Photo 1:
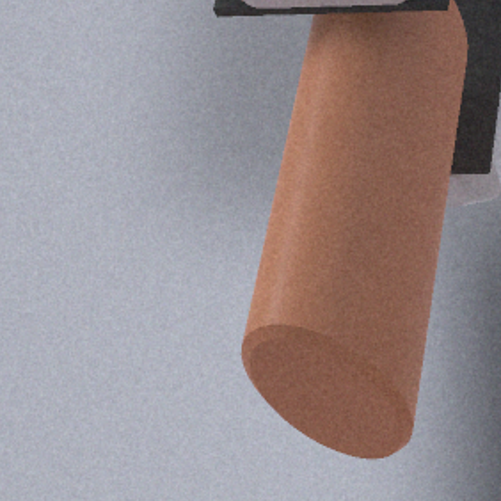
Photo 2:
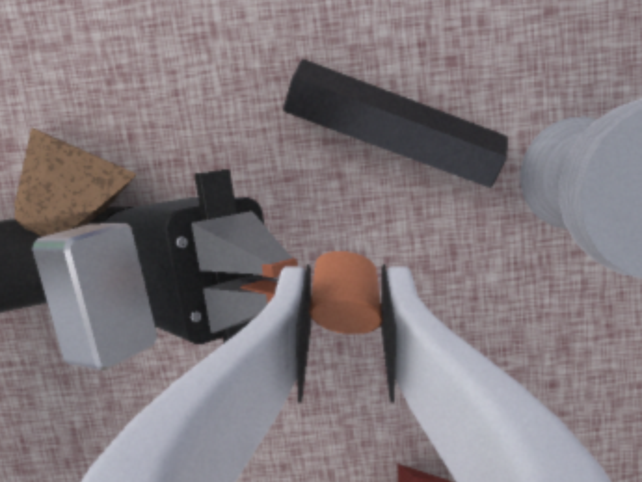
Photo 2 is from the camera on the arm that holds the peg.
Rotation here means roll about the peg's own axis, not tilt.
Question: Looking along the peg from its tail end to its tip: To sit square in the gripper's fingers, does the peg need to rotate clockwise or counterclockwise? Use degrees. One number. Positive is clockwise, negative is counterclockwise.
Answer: -9
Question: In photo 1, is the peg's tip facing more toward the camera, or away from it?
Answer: Toward
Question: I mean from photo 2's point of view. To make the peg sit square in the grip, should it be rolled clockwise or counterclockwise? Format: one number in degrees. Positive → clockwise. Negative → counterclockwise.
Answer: -9
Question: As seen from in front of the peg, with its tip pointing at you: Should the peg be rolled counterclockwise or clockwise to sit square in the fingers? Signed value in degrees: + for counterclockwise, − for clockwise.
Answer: -9
